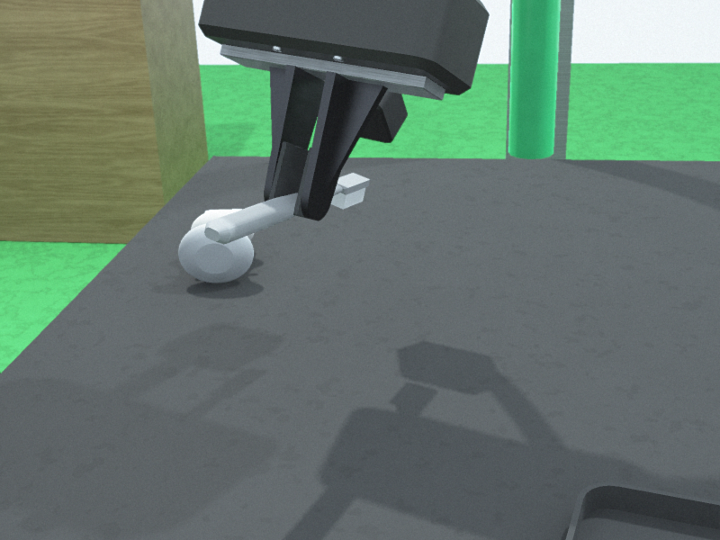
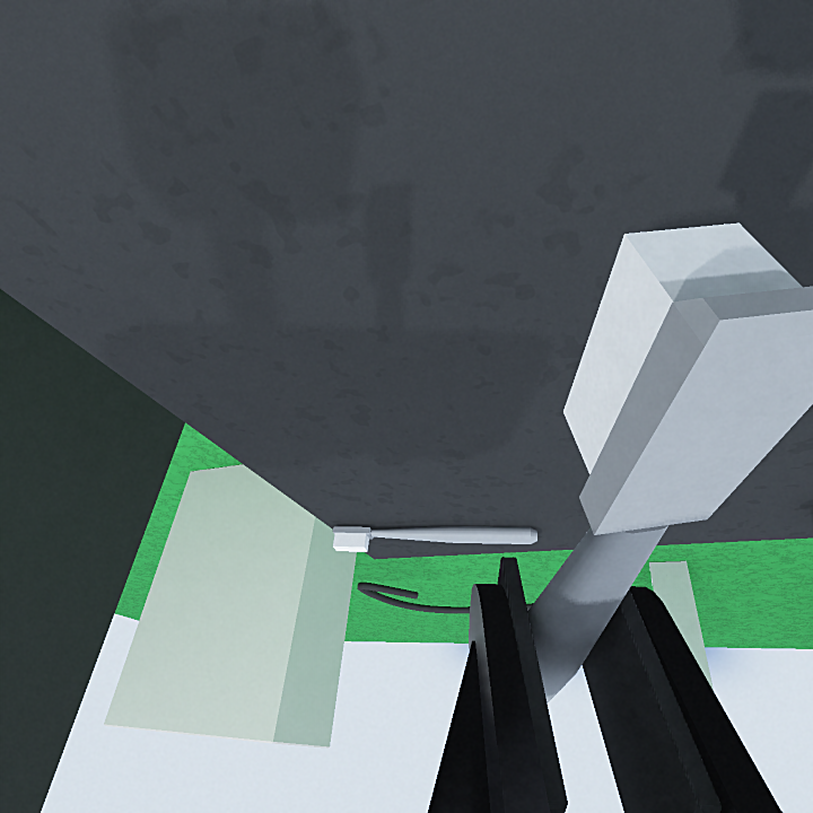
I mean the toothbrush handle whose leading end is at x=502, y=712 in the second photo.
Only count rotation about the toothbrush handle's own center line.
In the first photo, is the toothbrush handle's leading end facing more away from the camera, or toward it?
Toward

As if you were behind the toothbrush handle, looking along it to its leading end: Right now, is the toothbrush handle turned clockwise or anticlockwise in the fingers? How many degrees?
9 degrees anticlockwise
